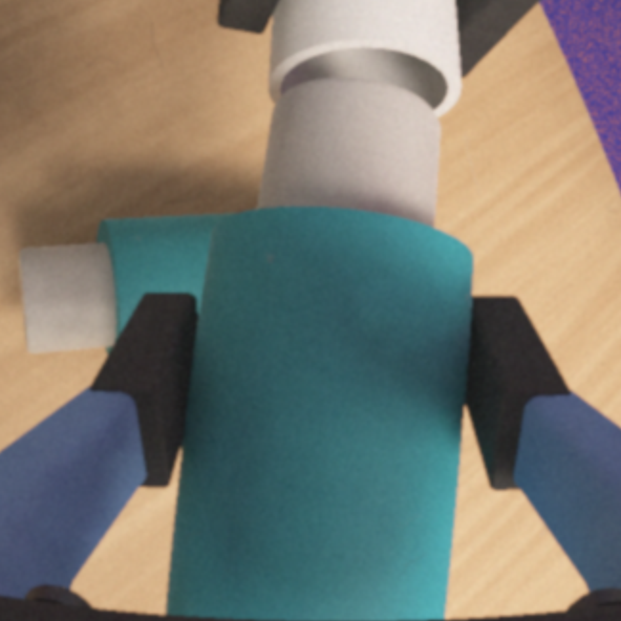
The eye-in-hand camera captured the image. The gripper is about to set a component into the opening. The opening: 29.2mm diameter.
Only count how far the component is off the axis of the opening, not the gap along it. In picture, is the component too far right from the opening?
No

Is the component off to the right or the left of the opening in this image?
The left

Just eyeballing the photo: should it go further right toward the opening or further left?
It should go further right.

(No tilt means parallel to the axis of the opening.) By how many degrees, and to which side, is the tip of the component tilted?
5° to the right

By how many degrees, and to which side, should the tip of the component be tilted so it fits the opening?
5° to the left

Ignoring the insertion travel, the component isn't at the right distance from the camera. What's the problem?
It's too close to the camera.

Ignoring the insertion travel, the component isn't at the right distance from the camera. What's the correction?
Move it farther from the camera.

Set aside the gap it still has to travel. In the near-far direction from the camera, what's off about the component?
It's too near the camera.
